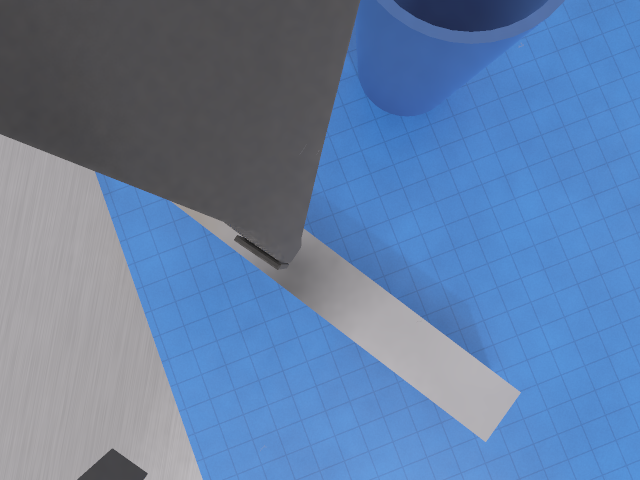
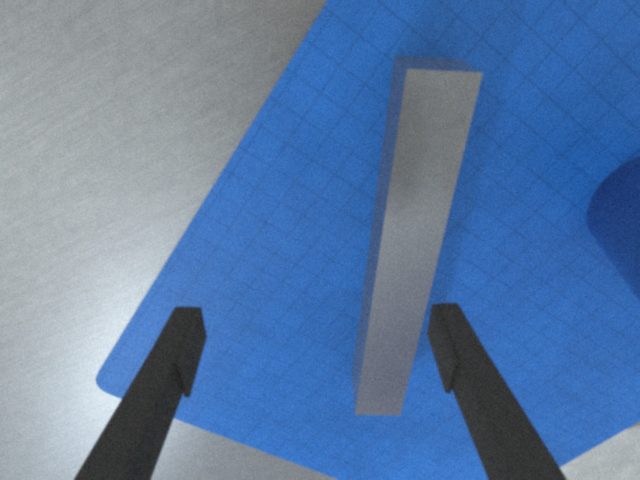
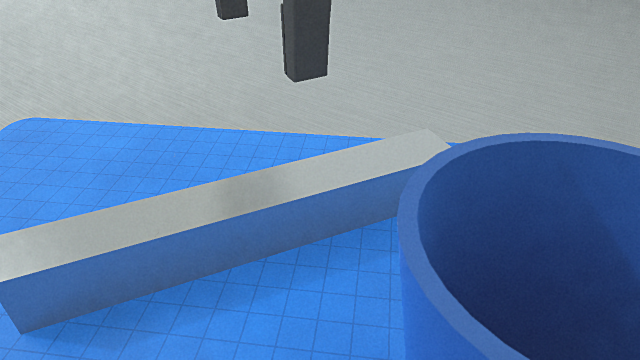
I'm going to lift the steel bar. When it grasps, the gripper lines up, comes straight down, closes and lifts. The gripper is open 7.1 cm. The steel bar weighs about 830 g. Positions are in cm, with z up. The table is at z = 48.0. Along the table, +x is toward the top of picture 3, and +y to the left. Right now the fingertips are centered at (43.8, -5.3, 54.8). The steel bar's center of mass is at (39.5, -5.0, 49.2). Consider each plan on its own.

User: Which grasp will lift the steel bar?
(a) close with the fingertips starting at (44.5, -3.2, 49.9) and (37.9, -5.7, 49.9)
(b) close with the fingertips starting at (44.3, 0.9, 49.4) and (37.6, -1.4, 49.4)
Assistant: (a)
